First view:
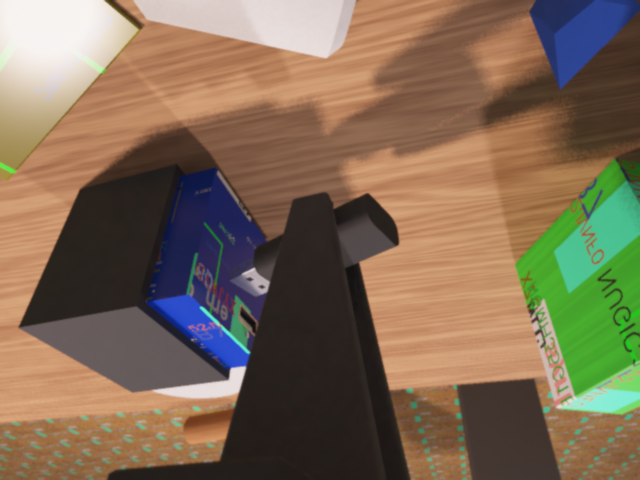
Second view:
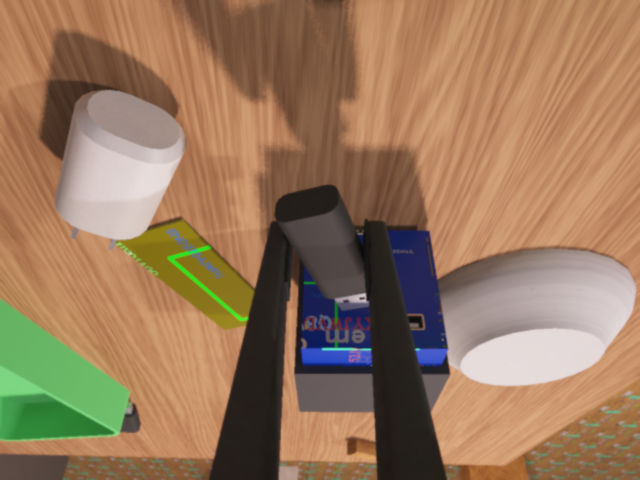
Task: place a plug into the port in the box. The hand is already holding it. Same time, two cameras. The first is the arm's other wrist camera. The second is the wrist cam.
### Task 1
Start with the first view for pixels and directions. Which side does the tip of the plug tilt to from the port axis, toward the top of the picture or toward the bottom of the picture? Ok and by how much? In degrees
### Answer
10° down
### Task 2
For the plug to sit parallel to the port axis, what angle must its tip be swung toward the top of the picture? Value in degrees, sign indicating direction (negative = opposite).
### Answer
10
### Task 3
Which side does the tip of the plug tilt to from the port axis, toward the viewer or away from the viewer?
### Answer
Away
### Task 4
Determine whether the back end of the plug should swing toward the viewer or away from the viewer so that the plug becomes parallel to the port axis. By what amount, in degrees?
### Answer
15° away
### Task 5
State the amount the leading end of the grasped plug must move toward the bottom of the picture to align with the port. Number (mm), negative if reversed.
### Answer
12
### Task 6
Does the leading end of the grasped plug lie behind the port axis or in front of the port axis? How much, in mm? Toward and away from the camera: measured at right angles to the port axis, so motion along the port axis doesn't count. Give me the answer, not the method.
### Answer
10 mm in front
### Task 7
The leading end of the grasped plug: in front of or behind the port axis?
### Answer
In front
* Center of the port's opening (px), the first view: [248, 320]
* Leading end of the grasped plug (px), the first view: [243, 283]
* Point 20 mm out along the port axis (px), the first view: [304, 311]
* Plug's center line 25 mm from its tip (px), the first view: [306, 254]
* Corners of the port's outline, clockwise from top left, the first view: [240, 305], [256, 322], [255, 335], [239, 318]
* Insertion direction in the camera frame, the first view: [-0.95, 0.19, 0.25]
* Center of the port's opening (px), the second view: [404, 321]
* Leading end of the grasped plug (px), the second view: [358, 302]
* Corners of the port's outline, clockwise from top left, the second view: [385, 315], [421, 315], [423, 328], [386, 328]
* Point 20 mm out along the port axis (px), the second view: [412, 290]
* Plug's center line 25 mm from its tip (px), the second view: [336, 259]
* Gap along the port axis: 5 mm
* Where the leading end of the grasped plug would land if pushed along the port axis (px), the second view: [357, 309]
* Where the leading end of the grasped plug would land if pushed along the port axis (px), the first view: [228, 285]
